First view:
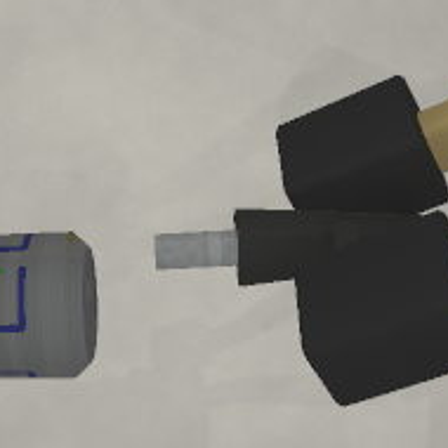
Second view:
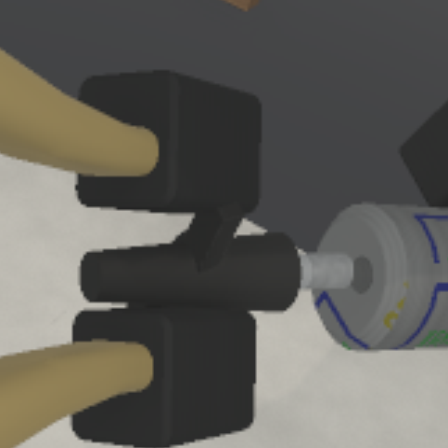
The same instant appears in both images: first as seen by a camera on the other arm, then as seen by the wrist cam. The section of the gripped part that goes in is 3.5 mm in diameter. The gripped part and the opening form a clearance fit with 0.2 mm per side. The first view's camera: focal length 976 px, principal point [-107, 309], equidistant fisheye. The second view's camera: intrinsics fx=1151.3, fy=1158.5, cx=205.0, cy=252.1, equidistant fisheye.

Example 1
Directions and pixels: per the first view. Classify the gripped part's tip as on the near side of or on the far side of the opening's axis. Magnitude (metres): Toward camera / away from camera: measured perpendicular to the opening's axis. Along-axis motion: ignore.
0.005 m to the near side

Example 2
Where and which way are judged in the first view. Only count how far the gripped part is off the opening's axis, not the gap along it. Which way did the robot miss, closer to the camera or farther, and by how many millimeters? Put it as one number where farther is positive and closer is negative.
-5 mm

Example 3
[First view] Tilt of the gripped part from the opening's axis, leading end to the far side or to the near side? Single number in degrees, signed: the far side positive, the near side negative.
-1

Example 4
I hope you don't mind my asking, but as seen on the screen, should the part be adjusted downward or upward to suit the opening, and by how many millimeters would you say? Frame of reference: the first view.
Downward, 4 mm

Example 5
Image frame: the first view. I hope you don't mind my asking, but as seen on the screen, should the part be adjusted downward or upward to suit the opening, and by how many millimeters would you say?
Downward, 4 mm
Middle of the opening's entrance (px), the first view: [88, 291]
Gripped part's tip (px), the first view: [155, 252]
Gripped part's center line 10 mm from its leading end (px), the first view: [255, 246]
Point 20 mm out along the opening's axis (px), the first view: [278, 286]
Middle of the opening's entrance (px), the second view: [361, 274]
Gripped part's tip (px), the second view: [343, 270]
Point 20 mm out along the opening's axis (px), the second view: [205, 272]
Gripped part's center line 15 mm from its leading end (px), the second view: [217, 273]
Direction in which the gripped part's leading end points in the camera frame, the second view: [0.85, -0.01, 0.53]
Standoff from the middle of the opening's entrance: 0.007 m
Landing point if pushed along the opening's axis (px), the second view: [398, 271]
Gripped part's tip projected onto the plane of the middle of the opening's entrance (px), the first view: [81, 254]

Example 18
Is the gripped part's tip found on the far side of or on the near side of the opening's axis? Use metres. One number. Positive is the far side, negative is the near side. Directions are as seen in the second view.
-0.006
